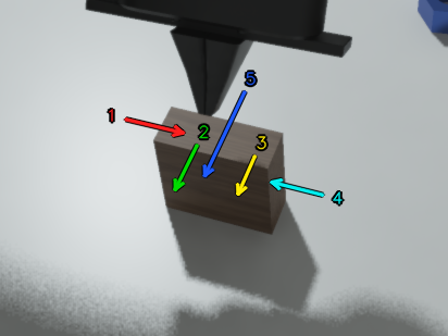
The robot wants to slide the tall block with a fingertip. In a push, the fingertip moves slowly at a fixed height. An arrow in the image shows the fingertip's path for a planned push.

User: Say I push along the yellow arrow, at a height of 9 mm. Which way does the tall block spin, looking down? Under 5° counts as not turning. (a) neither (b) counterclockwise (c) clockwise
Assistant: c
